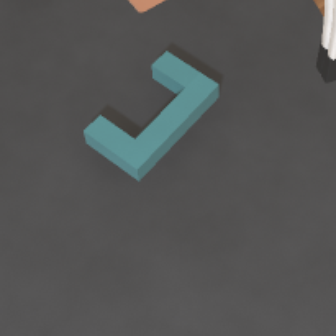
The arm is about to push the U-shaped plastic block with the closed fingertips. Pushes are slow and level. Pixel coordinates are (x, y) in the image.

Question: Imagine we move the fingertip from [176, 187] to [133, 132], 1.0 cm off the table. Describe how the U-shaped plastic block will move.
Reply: It slides, and turns clockwise by about 30° (seen from above).
